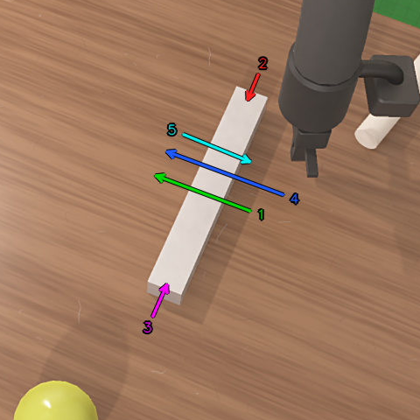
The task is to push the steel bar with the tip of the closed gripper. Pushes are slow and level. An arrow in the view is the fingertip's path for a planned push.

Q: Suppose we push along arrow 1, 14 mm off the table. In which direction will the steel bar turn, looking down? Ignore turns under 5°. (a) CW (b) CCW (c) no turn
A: a
